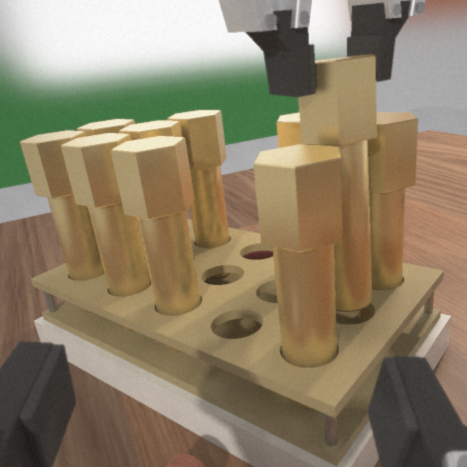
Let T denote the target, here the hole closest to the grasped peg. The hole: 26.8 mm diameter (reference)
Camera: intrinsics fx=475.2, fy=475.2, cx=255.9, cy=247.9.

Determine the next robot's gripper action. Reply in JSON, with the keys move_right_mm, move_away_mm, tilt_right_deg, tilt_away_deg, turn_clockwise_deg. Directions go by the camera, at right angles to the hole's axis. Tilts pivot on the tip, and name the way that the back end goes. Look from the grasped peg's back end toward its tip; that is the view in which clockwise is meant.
{"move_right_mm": 0.5, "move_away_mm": -0.4, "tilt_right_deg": 2, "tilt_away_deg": -2, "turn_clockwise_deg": 0}
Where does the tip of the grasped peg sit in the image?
[347, 301]
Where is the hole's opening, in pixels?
[348, 309]
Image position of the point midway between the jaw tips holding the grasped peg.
[332, 86]
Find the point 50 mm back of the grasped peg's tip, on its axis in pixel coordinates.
[342, 207]
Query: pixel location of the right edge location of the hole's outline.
[375, 310]
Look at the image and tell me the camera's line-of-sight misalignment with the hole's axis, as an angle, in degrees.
58°
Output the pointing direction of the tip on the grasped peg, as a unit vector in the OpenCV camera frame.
[0.12, 0.92, 0.37]
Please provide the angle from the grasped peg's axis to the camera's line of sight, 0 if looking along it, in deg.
61°
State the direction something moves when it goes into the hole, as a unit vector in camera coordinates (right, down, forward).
[0.09, 0.91, 0.41]
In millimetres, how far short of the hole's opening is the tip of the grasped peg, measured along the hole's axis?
4.7 mm
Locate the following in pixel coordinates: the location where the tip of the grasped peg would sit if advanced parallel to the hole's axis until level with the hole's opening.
[347, 309]
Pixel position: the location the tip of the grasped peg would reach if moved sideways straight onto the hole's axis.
[348, 302]
